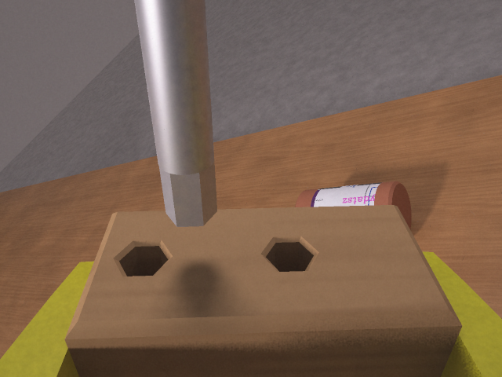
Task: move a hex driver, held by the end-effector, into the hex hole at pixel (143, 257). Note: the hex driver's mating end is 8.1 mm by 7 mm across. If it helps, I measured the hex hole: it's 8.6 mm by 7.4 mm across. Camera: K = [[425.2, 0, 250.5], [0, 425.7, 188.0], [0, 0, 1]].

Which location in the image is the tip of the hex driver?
[191, 214]
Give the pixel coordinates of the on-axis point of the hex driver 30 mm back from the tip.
[171, 14]
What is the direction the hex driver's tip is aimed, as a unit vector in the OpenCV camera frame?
[0.00, 0.83, 0.56]
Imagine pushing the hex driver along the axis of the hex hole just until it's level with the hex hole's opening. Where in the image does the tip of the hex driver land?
[196, 261]
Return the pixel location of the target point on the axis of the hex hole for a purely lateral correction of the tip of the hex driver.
[133, 210]
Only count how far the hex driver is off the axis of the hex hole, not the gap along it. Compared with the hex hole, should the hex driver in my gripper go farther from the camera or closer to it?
It should go farther from the camera.
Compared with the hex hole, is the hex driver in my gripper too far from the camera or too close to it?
It's too close to the camera.
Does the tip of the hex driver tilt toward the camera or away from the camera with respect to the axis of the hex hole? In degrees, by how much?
0°
